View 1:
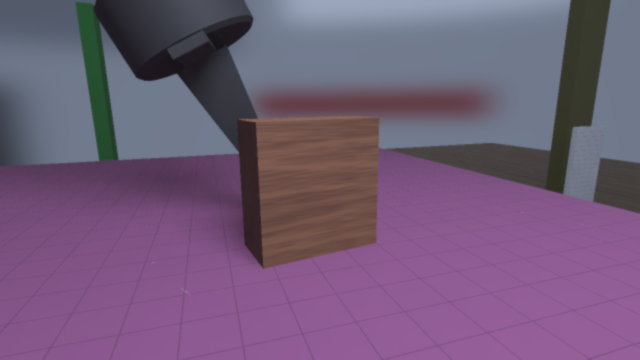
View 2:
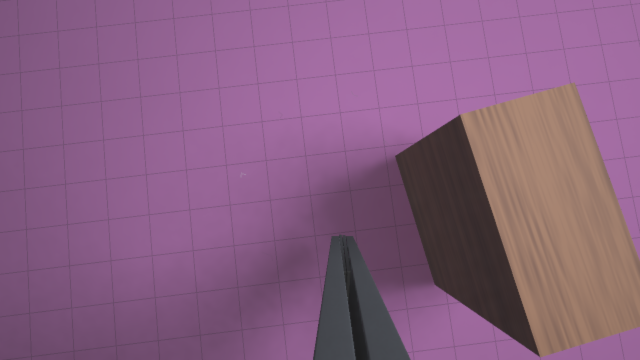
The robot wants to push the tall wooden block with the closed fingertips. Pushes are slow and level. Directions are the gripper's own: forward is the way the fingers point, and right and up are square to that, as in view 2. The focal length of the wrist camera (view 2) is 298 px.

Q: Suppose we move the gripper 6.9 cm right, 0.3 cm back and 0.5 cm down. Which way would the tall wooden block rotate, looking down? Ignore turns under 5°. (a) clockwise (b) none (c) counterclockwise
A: c

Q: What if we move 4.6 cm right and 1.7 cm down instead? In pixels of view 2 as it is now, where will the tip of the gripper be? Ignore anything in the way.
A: (445, 281)

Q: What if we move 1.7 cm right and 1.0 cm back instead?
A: (387, 263)

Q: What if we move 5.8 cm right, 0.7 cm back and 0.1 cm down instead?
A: (489, 263)

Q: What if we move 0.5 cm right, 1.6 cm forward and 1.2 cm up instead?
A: (350, 205)

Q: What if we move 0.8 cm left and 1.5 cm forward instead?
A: (322, 228)
